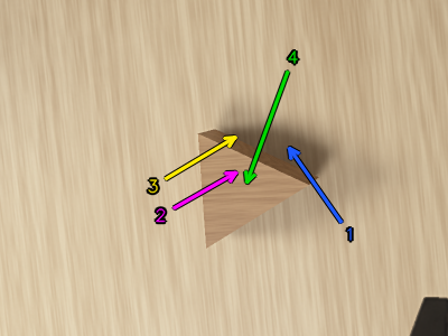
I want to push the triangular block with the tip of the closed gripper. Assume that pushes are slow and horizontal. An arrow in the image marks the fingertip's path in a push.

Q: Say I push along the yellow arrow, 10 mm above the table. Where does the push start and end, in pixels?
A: From (166, 178) to (234, 137)

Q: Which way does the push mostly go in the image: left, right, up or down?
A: right

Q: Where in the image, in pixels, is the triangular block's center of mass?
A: (245, 185)

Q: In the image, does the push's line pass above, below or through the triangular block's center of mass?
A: Above it

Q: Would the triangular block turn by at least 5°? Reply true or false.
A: true
